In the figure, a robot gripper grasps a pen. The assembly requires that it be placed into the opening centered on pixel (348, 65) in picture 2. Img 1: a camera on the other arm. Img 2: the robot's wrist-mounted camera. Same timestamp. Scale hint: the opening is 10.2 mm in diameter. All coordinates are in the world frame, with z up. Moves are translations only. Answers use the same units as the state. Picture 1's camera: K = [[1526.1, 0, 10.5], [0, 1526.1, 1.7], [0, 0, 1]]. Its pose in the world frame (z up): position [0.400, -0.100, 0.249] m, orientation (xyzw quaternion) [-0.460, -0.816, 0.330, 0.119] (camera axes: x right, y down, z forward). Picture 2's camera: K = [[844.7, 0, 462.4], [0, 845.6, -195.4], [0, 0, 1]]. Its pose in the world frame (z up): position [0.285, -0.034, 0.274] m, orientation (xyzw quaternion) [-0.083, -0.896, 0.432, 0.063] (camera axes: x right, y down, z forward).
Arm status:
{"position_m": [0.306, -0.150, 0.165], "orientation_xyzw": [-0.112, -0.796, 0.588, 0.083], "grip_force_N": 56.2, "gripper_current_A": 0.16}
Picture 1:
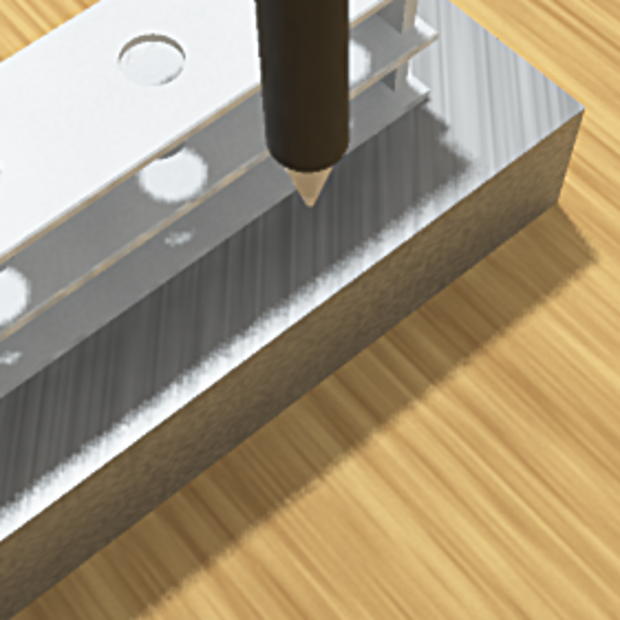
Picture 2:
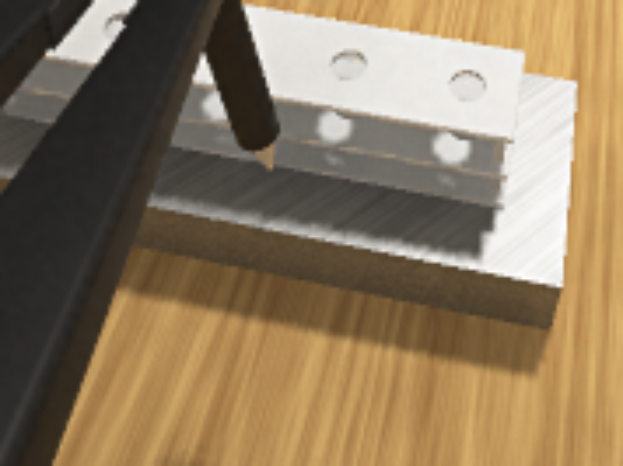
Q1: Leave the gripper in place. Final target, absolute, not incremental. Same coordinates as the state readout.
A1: [0.306, -0.150, 0.165]
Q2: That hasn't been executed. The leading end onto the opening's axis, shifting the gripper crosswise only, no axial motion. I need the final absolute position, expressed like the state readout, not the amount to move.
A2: [0.285, -0.186, 0.165]
